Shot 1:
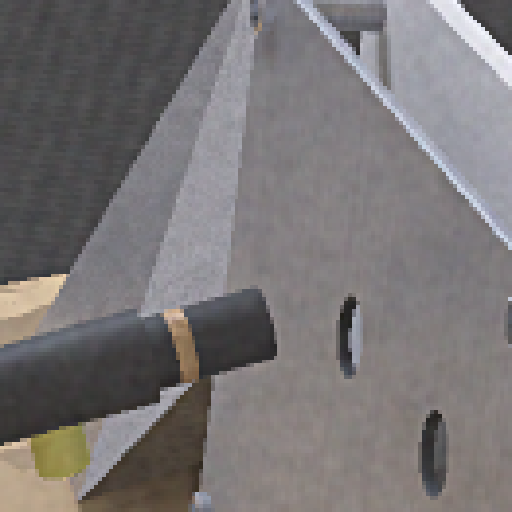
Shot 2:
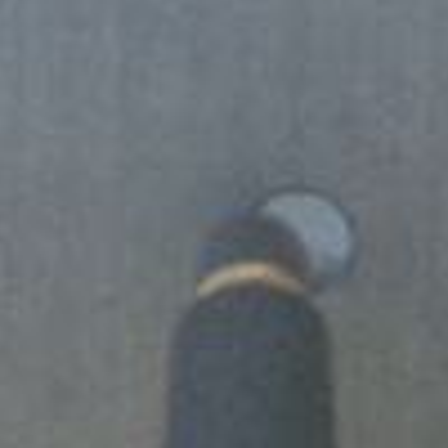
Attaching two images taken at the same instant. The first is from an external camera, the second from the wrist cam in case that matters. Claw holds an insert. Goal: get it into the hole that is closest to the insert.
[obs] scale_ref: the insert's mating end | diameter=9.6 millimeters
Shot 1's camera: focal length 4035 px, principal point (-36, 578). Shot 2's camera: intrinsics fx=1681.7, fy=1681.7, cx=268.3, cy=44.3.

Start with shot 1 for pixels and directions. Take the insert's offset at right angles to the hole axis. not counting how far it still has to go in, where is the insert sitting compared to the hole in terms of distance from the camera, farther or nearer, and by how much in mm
farther, 4.0 mm
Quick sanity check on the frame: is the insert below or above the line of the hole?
Above
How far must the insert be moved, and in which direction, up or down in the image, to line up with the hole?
1.7 mm down
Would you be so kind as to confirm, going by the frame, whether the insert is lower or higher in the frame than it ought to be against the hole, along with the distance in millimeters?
Higher, 1.7 mm
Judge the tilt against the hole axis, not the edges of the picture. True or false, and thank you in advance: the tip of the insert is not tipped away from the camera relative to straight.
True
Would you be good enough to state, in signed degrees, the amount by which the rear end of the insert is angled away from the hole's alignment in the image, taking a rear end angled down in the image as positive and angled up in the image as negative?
+16°
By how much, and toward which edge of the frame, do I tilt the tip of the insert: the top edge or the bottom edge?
16° toward the bottom edge
